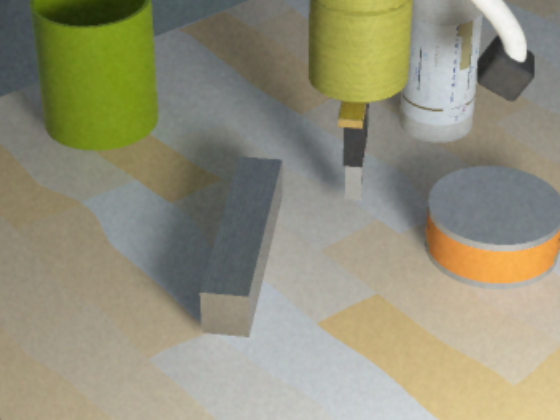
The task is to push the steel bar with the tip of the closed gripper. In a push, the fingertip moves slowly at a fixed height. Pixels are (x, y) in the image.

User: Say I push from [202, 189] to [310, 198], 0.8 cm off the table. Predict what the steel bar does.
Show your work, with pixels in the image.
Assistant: In the image, it goes mostly right.
The center of mass is at [243, 241]. Projected to the push's height, it's at [244, 252].
The push's line passes above the center of mass.
Pushing right, above the center of mass, turns it clockwise.
Answer: It slides, and turns clockwise by about 30° (seen from above).
